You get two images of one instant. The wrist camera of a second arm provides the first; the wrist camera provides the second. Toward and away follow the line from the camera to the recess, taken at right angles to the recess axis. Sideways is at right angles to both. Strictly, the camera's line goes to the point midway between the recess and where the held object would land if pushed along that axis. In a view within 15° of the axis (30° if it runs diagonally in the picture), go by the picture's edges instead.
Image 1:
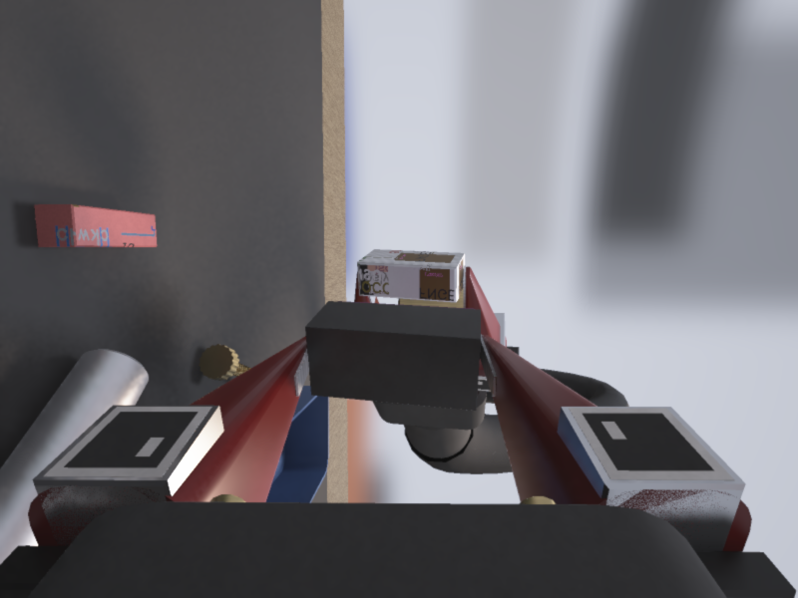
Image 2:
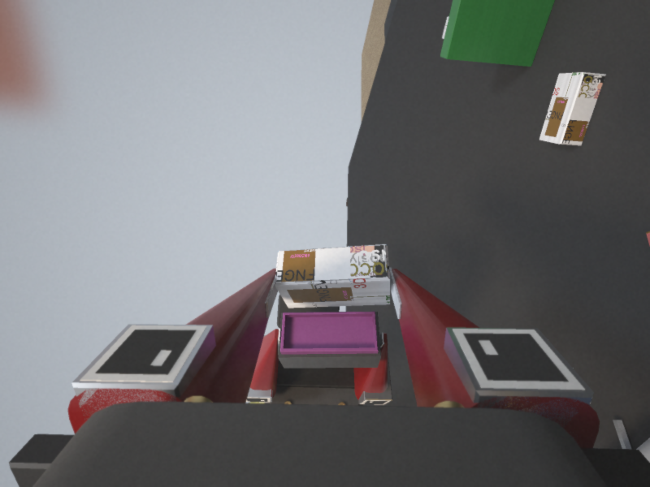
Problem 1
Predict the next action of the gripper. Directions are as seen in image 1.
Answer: Swing the grasped piece's rear end 5.8 degrees to the left and 2.7 degrees away from the viewer, pivoting on its leading end. Move the grasped piece 6.5 mm to the right and 3.8 mm away from the viewer. Then guide it straight in.
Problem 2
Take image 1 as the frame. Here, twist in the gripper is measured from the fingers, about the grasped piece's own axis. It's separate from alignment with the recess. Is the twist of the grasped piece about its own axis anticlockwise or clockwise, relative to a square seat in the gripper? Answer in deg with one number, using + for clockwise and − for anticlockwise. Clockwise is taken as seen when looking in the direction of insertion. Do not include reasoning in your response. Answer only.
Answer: 0.0
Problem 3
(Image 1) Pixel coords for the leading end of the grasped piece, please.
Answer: [405, 282]
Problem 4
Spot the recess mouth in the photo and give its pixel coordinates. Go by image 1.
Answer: [405, 331]
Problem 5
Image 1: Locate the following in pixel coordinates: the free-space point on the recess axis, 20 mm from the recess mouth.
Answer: [413, 307]
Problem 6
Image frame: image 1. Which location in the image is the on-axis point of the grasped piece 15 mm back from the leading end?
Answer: [415, 270]
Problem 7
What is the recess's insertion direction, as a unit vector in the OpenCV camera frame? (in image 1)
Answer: [-0.17, 0.35, -0.92]
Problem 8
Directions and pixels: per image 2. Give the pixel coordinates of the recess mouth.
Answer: [329, 330]
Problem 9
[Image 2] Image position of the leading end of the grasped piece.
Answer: [338, 290]
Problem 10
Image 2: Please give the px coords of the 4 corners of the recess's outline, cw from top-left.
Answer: [285, 314], [372, 313], [375, 347], [283, 348]
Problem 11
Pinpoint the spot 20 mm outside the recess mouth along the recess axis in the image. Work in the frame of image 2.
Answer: [327, 314]
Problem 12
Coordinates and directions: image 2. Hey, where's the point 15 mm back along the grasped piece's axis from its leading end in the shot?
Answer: [333, 272]
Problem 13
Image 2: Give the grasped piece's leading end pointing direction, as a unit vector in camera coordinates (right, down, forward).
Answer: [0.15, 0.53, 0.83]
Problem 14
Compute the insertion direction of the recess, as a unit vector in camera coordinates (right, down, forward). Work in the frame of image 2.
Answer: [0.04, 0.53, 0.84]
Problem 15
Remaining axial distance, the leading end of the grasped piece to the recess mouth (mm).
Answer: 29.5 mm
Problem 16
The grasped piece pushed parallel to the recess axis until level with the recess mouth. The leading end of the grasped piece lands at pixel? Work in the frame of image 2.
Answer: [339, 317]
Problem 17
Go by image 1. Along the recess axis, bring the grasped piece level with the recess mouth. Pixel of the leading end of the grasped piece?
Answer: [390, 312]
